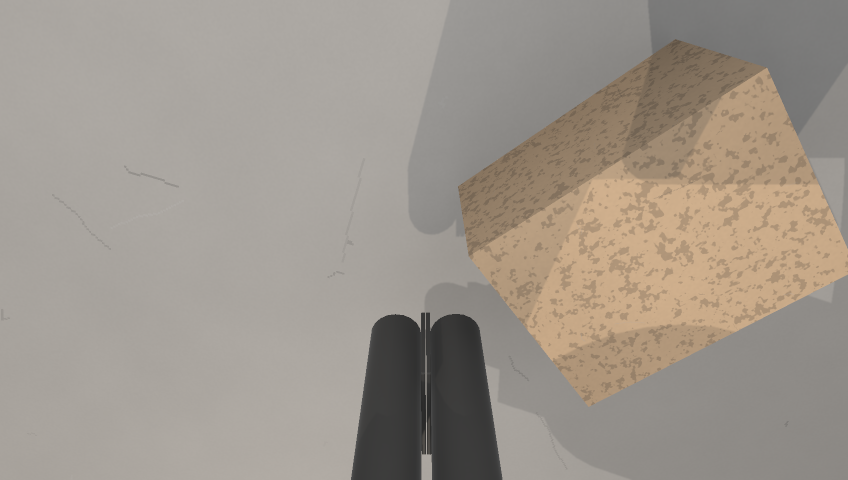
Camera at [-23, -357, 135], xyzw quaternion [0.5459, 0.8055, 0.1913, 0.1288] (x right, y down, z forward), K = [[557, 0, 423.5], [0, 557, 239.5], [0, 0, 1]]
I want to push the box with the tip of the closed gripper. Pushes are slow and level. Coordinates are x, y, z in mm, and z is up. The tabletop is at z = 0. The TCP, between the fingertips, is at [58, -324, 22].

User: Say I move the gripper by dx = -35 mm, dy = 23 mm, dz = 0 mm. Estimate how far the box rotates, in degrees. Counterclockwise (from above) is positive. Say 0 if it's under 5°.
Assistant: 0

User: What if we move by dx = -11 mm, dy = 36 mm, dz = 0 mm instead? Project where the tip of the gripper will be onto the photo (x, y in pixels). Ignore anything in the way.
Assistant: [573, 362]
